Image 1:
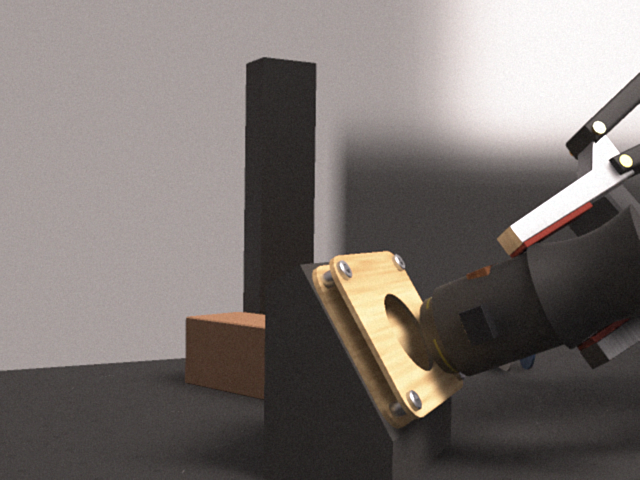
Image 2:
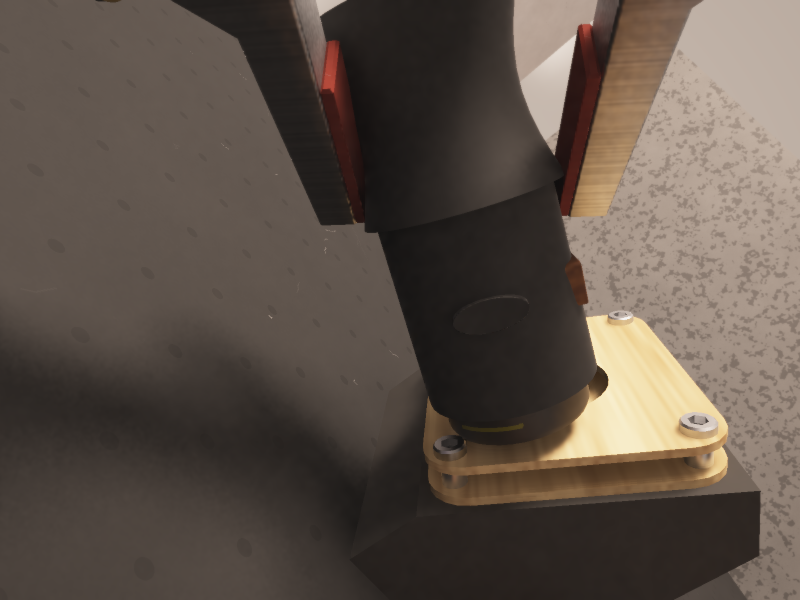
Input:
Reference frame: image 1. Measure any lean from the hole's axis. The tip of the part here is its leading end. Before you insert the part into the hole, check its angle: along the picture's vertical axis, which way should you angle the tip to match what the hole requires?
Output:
Down

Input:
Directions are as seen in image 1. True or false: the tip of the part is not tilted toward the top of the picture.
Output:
False

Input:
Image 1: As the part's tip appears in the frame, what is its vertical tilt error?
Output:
Tip tilted up

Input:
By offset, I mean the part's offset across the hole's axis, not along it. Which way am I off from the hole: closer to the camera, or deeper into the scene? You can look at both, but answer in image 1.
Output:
Deeper into the scene.

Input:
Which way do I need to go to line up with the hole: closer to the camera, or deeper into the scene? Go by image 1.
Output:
Closer to the camera.

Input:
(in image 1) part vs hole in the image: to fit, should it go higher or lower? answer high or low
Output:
high

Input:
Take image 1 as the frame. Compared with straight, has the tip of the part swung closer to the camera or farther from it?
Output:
farther

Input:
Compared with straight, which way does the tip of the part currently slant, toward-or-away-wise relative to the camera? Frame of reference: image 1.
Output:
Away from the camera
